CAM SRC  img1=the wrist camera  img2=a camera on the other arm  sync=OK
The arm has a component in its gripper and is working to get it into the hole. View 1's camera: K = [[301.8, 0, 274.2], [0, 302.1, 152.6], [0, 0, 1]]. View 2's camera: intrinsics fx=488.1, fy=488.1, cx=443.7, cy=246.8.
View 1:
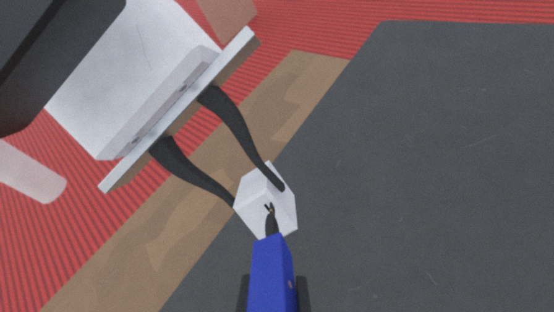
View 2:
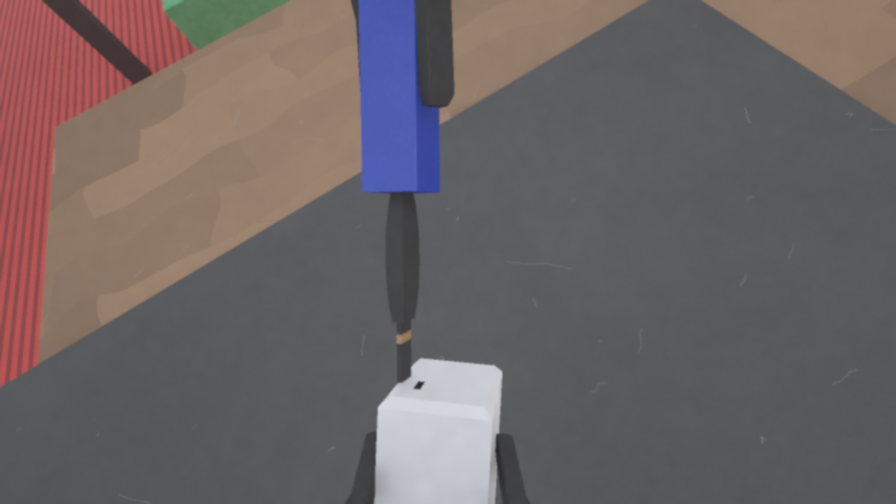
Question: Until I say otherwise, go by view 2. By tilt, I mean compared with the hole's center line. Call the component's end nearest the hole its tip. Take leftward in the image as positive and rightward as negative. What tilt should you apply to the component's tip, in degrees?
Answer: 3°
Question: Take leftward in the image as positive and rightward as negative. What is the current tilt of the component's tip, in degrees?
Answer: -3°
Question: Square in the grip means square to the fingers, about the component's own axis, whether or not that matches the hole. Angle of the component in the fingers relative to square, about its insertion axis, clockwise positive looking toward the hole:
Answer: -24°
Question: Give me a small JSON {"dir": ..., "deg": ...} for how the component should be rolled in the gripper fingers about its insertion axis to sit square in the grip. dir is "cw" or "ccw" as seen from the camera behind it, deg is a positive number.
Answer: {"dir": "cw", "deg": 24}
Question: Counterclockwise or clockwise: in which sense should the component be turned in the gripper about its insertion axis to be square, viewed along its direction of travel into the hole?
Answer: Clockwise
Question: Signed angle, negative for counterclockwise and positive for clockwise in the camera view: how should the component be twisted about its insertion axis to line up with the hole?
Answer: -12°
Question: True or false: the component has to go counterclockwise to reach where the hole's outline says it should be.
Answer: True.
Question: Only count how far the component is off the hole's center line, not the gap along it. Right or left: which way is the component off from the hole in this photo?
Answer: It's off to the left.
